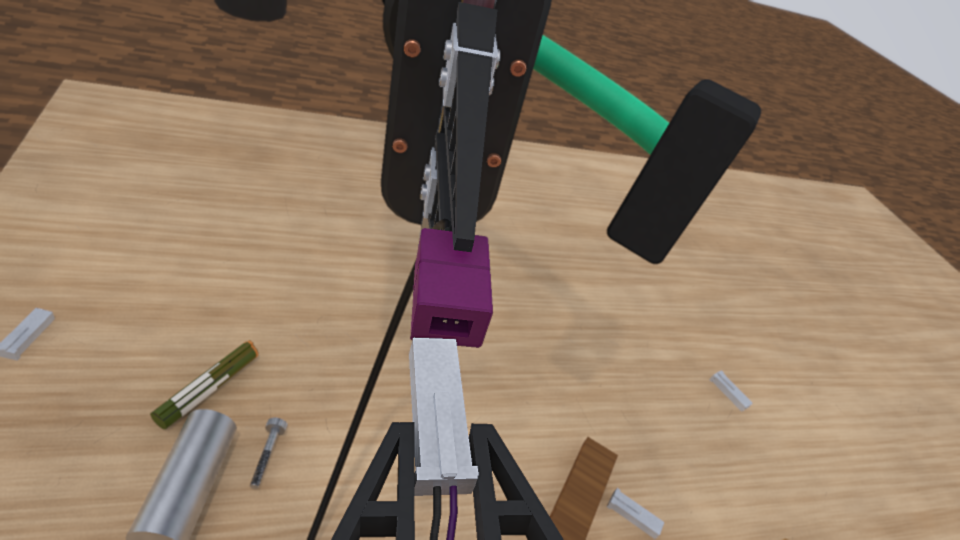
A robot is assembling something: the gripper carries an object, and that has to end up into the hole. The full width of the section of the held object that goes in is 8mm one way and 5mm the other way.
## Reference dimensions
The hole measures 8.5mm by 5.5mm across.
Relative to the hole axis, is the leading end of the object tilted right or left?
Left
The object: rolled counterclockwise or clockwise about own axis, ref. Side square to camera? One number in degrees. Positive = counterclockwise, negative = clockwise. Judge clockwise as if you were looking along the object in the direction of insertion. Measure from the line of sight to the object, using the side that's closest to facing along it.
-12.8
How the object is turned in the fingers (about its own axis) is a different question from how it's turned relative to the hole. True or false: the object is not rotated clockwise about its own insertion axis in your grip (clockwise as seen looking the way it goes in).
False
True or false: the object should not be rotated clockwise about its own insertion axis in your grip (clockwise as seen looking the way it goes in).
True
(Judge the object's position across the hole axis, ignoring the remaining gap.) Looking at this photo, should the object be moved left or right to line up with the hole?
It should be moved right.
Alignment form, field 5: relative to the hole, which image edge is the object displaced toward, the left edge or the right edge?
Left edge
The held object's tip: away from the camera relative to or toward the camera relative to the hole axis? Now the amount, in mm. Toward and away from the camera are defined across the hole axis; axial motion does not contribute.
Toward, 7.0 mm
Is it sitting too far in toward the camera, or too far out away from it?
Too far in toward the camera
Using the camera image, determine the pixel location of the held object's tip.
(432, 345)
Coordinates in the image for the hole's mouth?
(450, 327)
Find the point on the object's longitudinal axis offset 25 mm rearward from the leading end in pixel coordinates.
(443, 474)
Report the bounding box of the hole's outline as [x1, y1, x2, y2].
[428, 316, 473, 337]
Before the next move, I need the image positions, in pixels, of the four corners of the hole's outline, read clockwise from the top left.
(432, 316), (473, 320), (468, 337), (428, 333)
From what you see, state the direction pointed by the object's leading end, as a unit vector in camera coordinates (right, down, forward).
[-0.13, -0.71, 0.69]
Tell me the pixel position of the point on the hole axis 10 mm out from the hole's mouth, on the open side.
(450, 366)
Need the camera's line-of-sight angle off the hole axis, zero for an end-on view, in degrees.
50.5°
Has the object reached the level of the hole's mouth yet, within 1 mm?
No
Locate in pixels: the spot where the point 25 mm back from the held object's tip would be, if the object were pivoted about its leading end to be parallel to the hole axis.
(427, 474)
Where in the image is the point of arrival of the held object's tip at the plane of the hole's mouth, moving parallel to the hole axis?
(433, 304)
